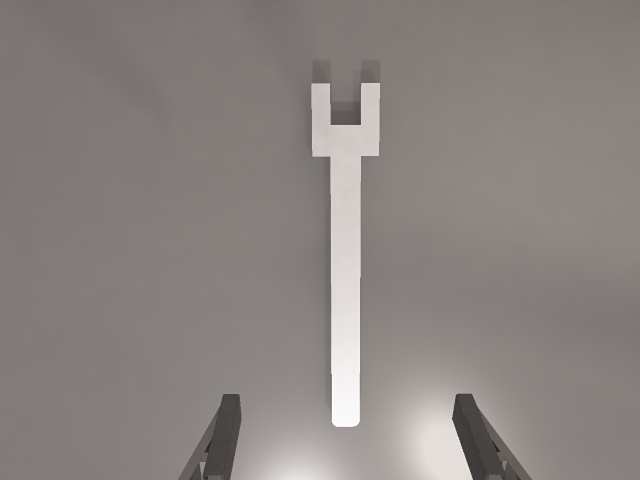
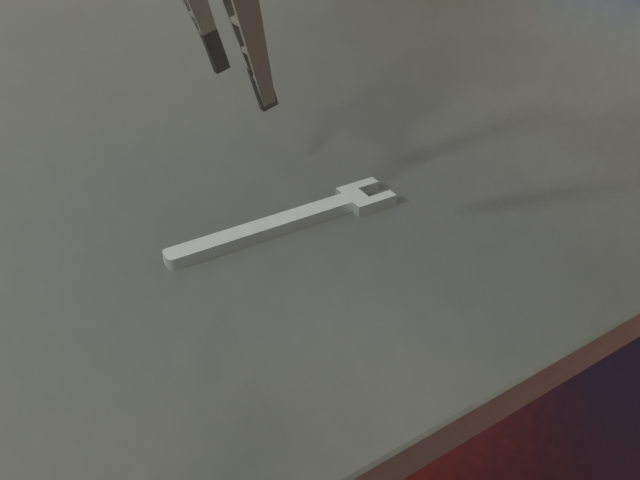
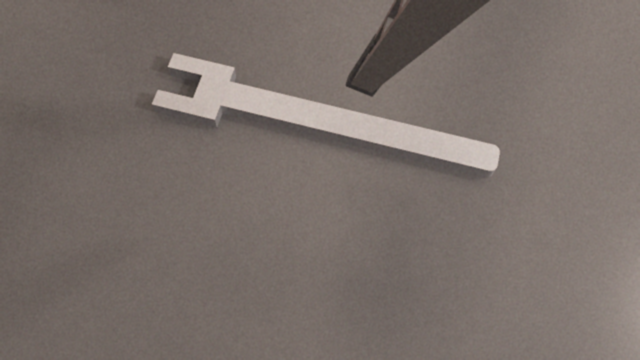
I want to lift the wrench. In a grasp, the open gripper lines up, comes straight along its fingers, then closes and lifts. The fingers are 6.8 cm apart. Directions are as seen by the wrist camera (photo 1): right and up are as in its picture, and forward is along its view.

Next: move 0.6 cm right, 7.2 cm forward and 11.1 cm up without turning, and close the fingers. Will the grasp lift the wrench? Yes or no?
No

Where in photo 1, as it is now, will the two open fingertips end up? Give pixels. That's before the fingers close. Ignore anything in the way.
(279, 118) and (422, 118)

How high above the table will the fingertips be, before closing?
2.6 cm

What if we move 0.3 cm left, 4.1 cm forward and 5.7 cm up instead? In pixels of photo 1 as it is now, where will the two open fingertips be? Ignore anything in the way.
(251, 229) and (417, 229)

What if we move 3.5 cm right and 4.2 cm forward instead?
(343, 369) and (509, 369)

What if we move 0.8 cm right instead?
(267, 406) and (479, 406)
